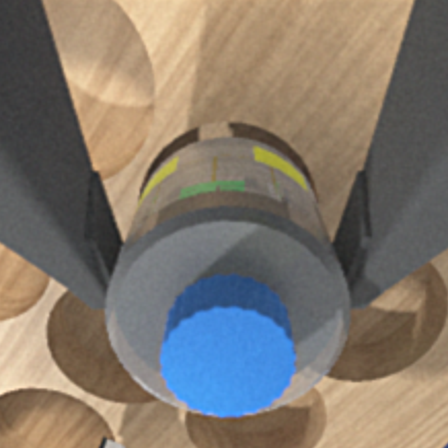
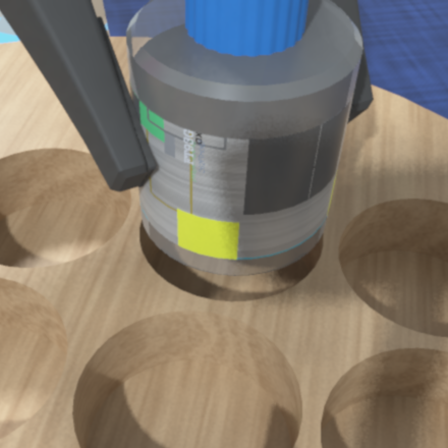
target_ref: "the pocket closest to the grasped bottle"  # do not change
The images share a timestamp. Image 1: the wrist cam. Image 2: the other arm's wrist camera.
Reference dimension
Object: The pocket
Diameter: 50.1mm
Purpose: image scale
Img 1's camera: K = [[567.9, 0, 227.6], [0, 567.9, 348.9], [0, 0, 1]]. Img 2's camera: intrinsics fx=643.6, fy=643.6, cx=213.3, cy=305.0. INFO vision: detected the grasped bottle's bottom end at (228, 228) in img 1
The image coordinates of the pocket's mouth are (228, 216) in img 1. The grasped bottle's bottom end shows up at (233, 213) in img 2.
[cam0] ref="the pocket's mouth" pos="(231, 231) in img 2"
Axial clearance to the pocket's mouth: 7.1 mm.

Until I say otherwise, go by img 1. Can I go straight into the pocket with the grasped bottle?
Yes. It's lined up and straight, so slide it straight in.
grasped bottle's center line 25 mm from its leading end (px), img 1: (228, 269)
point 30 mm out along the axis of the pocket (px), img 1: (227, 263)
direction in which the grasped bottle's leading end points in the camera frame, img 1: [0.00, -0.57, 0.82]
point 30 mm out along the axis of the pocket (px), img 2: (236, 138)
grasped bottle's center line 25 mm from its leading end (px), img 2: (238, 132)
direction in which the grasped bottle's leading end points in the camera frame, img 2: [-0.02, 0.64, 0.77]
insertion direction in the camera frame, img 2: [-0.02, 0.64, 0.77]
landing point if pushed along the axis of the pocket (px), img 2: (232, 232)
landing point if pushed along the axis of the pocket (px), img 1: (228, 218)
